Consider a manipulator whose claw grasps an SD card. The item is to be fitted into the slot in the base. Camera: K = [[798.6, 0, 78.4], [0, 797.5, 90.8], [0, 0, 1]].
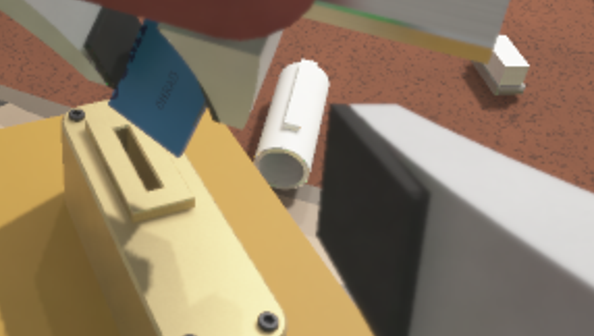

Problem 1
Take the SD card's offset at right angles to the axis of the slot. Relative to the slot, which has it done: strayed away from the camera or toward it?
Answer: toward
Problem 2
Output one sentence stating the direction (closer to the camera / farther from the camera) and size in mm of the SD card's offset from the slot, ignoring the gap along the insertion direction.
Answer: The SD card is 5.2 mm closer to the camera.
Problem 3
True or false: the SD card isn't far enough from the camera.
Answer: True
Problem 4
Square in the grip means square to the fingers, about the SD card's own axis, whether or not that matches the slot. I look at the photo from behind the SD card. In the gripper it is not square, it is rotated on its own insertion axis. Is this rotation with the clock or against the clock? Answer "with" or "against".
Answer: with
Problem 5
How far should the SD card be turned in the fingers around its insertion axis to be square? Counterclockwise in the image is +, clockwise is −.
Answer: 9°
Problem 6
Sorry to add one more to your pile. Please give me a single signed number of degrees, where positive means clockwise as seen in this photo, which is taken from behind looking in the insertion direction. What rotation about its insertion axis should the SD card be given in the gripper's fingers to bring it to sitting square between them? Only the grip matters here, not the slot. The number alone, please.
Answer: -9
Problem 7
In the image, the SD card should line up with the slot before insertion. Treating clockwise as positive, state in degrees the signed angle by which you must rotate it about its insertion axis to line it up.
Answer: +32°
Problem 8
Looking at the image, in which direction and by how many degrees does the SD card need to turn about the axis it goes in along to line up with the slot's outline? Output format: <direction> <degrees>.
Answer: clockwise 32
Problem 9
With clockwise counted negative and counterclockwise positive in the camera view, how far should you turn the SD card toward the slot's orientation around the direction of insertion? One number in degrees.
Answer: -32°
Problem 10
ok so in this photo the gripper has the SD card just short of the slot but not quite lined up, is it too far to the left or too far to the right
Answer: too far to the right
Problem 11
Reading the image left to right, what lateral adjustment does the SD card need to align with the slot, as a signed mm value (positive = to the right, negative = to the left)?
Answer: -1.6 mm
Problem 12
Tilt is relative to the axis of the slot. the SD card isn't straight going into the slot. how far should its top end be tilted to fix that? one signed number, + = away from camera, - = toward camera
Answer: -6°
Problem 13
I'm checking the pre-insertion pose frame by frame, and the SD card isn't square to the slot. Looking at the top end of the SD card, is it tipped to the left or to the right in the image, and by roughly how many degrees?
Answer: To the right, about 19°
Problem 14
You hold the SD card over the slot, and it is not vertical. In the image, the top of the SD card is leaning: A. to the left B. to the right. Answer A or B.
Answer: B
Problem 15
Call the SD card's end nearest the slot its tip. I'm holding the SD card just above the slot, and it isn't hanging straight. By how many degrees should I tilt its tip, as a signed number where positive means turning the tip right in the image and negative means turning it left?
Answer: 19°
